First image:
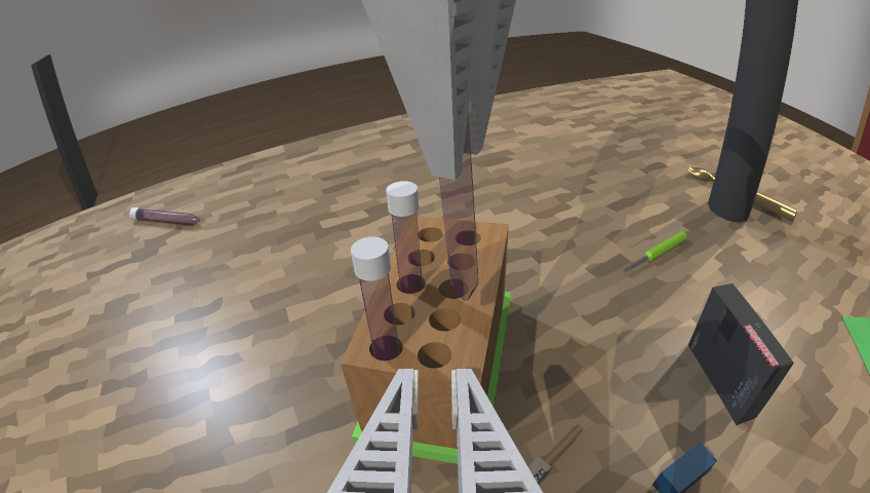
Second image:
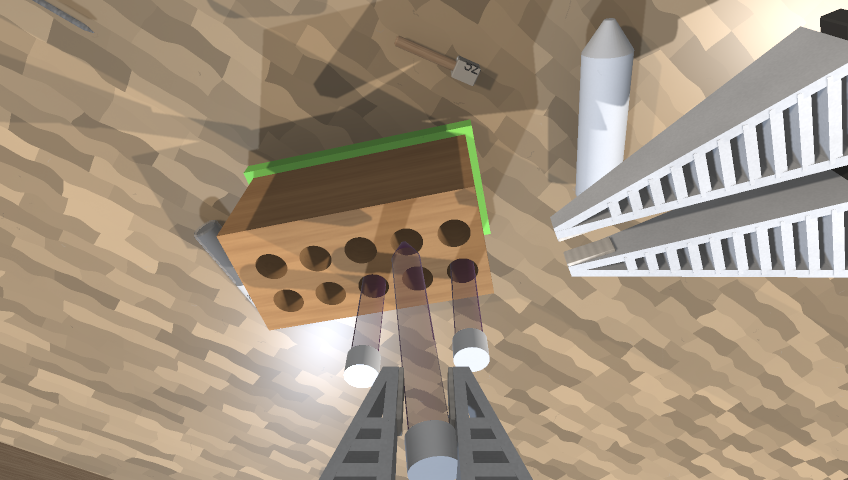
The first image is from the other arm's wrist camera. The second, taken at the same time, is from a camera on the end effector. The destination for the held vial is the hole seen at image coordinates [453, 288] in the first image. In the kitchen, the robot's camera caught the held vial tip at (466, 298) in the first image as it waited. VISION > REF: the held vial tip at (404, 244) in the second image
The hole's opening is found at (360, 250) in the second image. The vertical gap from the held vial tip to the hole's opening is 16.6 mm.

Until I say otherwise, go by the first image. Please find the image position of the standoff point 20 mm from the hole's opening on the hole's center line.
(452, 256)
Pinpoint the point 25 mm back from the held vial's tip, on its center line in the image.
(462, 256)
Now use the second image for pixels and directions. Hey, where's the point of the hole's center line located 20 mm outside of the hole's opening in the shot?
(355, 277)
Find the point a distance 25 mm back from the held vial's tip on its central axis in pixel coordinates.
(409, 282)
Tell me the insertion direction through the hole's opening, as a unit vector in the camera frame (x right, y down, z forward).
[0.00, -0.56, 0.83]
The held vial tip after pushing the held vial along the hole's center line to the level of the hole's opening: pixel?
(405, 222)
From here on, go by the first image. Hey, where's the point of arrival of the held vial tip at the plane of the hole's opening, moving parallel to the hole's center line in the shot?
(466, 324)
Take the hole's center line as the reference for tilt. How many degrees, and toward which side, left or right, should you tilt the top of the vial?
3 degrees, right
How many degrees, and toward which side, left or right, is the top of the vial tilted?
3 degrees, left
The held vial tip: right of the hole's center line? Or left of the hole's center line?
right
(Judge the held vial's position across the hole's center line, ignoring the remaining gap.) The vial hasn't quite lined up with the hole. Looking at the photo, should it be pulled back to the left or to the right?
It should be pulled back to the left.
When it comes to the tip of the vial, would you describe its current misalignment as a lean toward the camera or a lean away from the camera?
Away
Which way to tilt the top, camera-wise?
Away from the camera.
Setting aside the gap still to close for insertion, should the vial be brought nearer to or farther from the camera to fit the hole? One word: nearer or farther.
farther
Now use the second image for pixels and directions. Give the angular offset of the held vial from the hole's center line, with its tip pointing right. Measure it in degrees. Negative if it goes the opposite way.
-7
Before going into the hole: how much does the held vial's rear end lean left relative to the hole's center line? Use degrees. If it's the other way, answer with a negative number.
-7
